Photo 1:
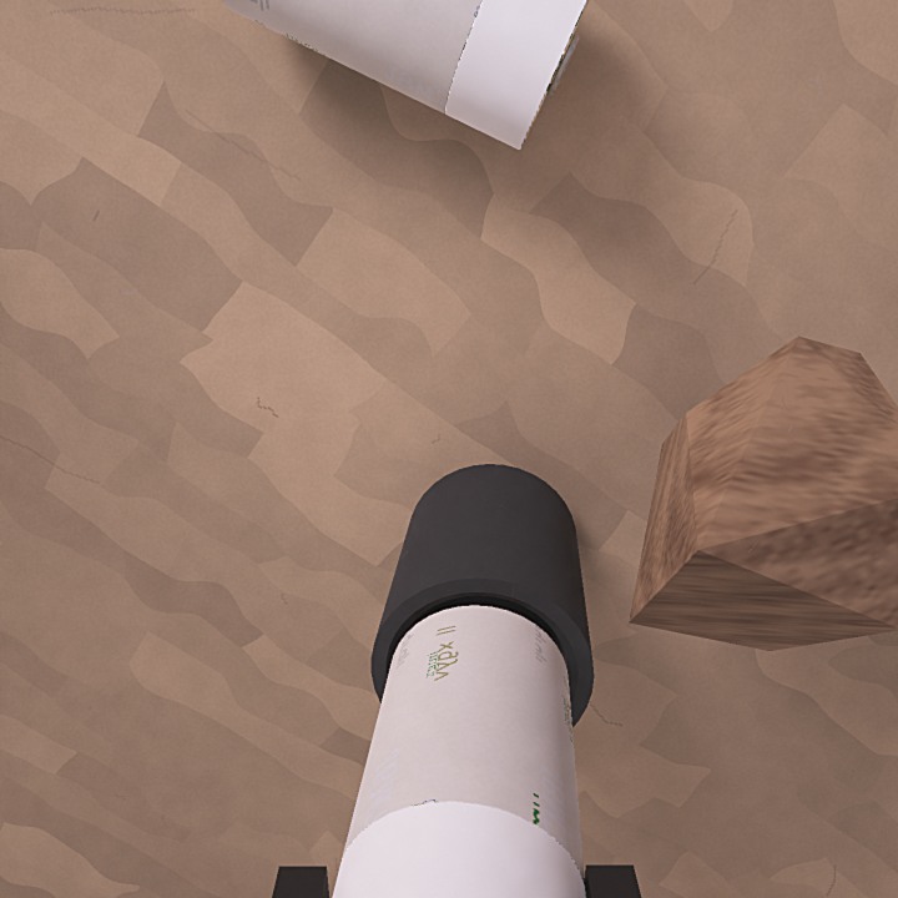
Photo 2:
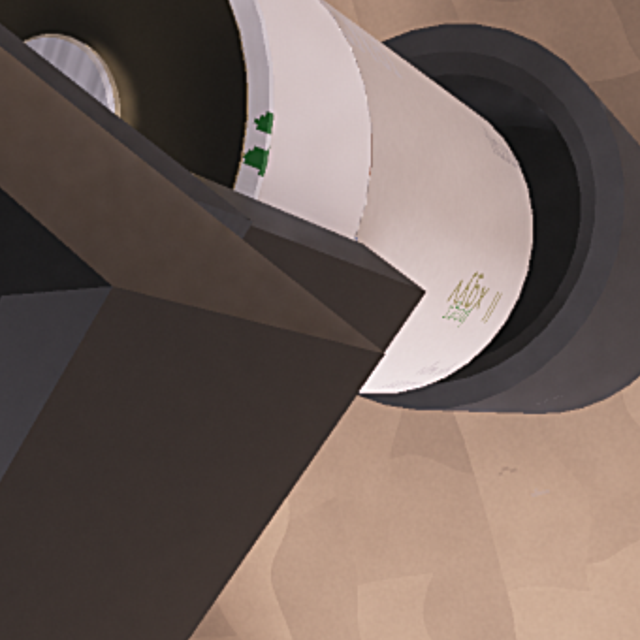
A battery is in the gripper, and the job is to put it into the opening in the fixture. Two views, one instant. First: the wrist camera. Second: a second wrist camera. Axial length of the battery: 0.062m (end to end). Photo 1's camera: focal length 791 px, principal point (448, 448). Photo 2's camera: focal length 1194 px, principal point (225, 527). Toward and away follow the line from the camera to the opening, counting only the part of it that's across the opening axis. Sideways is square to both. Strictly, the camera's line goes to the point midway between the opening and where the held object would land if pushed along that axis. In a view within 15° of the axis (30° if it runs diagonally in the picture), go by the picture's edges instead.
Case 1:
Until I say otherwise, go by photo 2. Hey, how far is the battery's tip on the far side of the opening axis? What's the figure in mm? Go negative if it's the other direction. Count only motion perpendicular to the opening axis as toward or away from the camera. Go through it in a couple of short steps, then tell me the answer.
Photo 2: tip at (386, 244), opening at (429, 220)
Photo 1: tip at (478, 680), opening at (481, 675)
Let g be the gap along the axis, d the offset away from photo 2's camera, and s the offset downward in photo 2
s ≈ 4.2 mm
In photo 2 it looks 3.2 mm out along the axis: 0.36 g + 0.93 d - 0.04 s = 3.2
In photo 1 it looks 1.1 mm out along the axis: 0.61 g - 0.21 d - 0.76 s = 1.1
Solving: g = 7.3 mm, d = 0.8 mm
So: 0.8
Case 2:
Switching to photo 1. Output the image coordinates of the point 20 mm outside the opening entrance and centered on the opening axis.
(475, 748)
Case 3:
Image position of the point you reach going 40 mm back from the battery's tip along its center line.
(463, 865)
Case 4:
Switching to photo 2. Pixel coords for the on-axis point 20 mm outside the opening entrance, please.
(363, 190)
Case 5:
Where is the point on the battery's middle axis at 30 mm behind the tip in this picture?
(263, 201)
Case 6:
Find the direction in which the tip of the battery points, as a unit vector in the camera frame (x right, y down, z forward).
[0.48, -0.08, 0.87]
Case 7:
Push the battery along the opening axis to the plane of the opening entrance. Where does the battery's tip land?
(408, 252)
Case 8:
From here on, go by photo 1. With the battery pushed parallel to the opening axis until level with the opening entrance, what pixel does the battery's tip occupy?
(480, 656)
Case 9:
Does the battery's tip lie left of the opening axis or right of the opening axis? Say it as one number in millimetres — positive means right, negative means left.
-0.4
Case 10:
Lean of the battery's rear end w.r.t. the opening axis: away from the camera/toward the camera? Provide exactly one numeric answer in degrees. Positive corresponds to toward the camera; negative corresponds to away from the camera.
0
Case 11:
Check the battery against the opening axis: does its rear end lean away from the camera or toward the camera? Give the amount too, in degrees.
0 degrees
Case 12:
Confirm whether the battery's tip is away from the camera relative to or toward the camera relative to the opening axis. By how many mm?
toward, 4.3 mm
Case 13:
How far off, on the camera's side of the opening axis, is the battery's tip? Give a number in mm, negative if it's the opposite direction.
4.3
